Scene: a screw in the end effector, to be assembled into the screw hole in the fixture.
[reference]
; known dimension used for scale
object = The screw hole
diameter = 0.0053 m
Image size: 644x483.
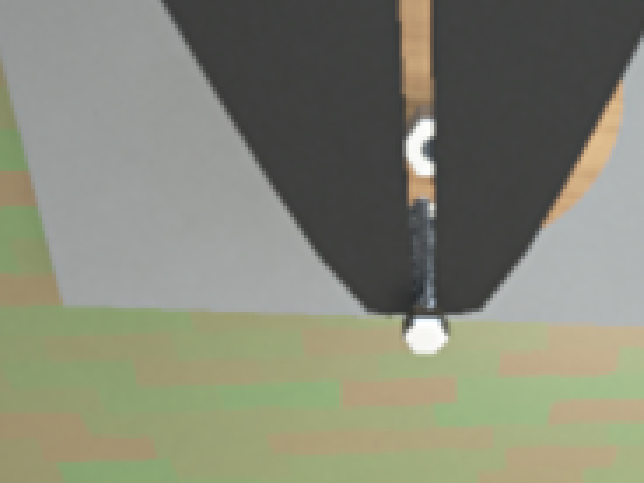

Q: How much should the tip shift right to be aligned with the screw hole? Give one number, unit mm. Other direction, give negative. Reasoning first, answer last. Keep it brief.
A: Tip at [421, 206], screw hole at [437, 150]
Gap along the axis ≈ 16.7 mm
Pushed straight in, it lands at [420, 148]
Its miss has a component of 17.4 px left
Scale that way ≈ 5.67 px/mm
Offset = 17.4 / 5.67 = 3.1 mm
=> 3.1
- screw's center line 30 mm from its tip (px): [425, 327]
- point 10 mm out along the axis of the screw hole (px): [439, 183]
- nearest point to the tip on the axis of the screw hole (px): [440, 207]
